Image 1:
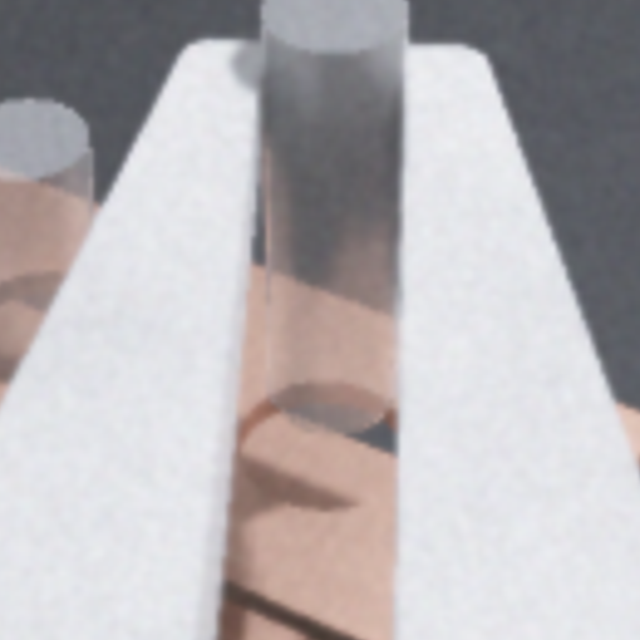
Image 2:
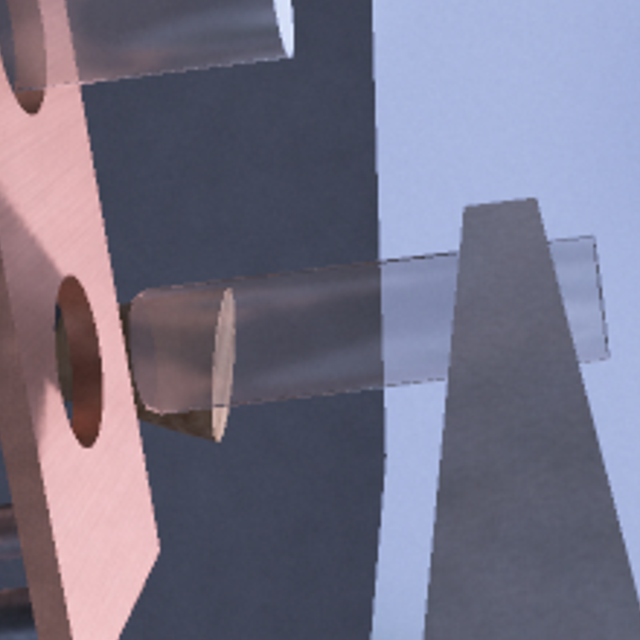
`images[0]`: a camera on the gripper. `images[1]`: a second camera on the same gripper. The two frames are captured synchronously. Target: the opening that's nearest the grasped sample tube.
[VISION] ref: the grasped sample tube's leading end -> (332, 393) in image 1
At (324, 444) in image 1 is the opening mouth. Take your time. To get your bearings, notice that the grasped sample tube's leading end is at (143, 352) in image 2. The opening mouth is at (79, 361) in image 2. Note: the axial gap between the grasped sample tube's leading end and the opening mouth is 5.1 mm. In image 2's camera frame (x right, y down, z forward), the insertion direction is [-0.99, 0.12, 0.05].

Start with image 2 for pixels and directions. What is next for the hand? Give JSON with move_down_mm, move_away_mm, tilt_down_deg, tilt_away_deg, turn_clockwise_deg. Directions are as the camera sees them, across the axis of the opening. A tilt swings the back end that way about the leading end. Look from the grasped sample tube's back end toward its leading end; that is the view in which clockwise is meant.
{"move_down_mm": 0.1, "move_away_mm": -1.0, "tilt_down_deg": 0, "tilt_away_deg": 0, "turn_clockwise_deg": 0}
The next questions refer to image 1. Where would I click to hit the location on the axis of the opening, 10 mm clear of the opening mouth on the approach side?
(324, 356)
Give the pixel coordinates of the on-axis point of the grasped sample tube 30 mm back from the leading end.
(334, 100)
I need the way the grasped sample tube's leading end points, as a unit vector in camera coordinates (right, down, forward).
[-0.01, 0.80, 0.60]
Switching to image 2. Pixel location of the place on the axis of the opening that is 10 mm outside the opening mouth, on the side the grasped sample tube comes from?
(199, 347)
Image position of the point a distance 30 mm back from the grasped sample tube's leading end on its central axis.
(501, 309)
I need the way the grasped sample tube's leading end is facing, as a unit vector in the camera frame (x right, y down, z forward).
[-0.99, 0.12, 0.04]
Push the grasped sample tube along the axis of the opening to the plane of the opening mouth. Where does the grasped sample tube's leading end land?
(82, 359)
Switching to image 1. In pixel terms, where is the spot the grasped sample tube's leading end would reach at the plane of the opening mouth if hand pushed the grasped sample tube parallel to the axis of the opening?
(331, 437)
